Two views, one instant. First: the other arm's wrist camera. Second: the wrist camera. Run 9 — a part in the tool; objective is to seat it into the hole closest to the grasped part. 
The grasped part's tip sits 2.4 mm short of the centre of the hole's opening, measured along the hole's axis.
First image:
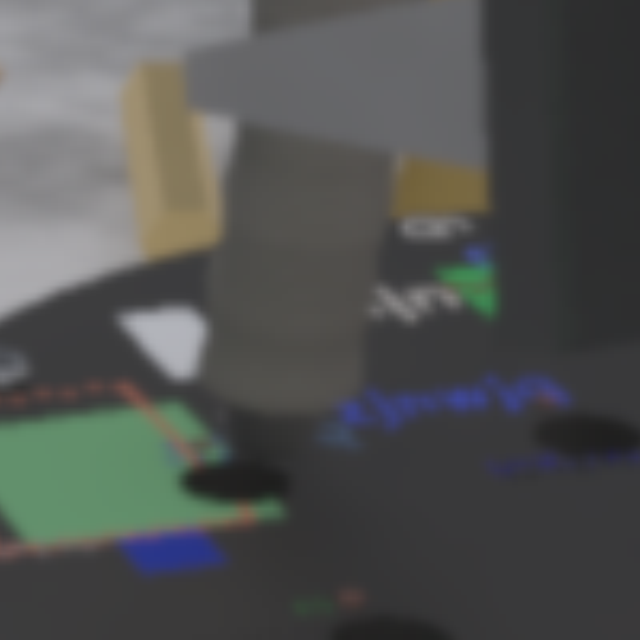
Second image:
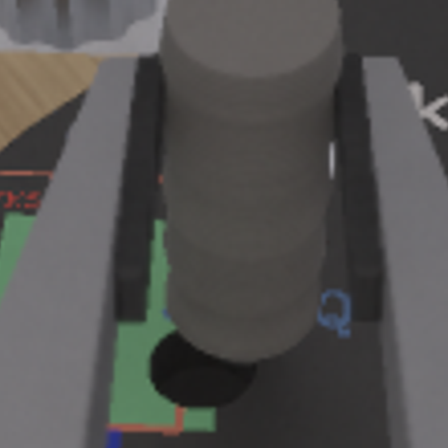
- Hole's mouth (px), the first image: (235, 482)
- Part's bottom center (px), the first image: (266, 440)
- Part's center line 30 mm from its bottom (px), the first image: (323, 93)
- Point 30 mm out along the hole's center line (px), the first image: (258, 121)
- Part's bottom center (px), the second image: (241, 332)
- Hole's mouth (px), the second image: (202, 365)
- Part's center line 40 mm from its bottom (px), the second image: (252, 26)
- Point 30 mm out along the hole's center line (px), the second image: (192, 119)
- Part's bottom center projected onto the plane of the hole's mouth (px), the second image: (242, 350)
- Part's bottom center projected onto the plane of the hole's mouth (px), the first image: (265, 467)
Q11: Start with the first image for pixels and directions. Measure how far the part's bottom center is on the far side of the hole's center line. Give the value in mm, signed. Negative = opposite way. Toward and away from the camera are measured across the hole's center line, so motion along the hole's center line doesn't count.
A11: +3.1
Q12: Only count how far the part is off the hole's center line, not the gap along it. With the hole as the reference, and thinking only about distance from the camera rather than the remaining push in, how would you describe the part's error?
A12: Further from the camera than the target
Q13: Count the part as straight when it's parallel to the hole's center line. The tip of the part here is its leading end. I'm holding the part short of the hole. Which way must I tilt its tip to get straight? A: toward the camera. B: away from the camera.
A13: A
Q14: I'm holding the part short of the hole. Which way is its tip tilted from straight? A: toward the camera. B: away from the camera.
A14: B
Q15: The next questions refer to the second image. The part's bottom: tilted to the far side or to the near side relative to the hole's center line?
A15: Far side
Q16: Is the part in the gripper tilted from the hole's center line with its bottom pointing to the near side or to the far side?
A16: Far side
